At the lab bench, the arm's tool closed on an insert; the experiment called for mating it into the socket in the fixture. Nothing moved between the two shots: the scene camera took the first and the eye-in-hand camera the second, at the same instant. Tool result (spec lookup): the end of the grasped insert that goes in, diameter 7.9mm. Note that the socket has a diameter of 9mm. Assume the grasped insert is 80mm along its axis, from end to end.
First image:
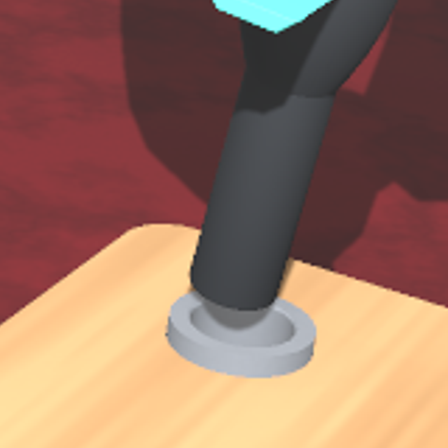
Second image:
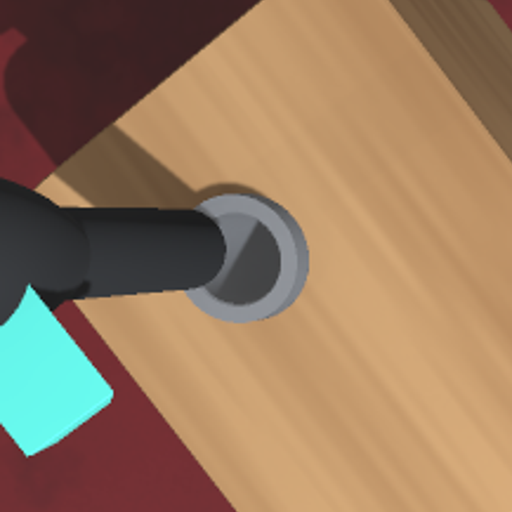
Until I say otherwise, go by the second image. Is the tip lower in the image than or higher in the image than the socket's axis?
Higher

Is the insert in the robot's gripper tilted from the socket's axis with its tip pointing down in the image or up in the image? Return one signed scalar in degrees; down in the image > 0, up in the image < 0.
+3

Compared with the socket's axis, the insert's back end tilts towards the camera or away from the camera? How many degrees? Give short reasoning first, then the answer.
Tip at (187, 249)
20 mm back along its center line: (48, 254)
If it were straight, that would be at (25, 269)
The difference has a component of 24.0 px towards the camera
At about 11.36 px/mm, that's 24.0 / 11.36 = 2.1 mm
Its back end leans asin(2.1 / 20) = 6° that way, so its tip points away from the camera
Answer: Towards, 6 deg

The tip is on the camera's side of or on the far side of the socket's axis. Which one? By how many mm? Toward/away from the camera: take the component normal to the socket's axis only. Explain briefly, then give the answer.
The second image: tip at (187, 249), socket at (235, 259)
The first image: tip at (232, 287), socket at (243, 321)
Let g be the gap along the axis, d the offset away from the second image's camera, and s the offset downward in the second image
s ≈ -1.6 mm
In the second image it looks 3.9 mm out along the axis: 0.56 g + 0.83 d + 0.01 s = 3.9
In the first image it looks 2.7 mm out along the axis: 0.9 g + 0.33 d - 0.29 s = 2.7
Solving: g = 1.0 mm, d = 4.0 mm
Answer: Far side, 4.0 mm
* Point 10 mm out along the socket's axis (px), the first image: (259, 215)
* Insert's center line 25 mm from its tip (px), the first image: (305, 30)
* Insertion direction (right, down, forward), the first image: [-0.16, 0.92, 0.37]
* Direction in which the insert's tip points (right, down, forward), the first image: [-0.26, 0.88, 0.40]
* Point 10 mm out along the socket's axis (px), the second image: (165, 269)
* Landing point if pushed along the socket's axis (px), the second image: (194, 248)
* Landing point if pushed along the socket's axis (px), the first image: (230, 298)

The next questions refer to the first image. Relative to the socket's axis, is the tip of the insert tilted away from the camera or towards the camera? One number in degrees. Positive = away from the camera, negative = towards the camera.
+3

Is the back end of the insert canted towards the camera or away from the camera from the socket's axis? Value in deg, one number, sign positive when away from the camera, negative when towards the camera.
-3
